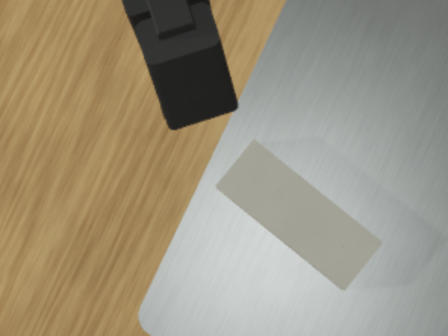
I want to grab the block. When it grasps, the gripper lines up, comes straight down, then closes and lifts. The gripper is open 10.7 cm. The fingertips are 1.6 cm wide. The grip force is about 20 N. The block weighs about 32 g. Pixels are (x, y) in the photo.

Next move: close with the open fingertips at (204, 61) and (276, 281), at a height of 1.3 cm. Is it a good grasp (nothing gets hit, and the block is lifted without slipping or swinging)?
No.
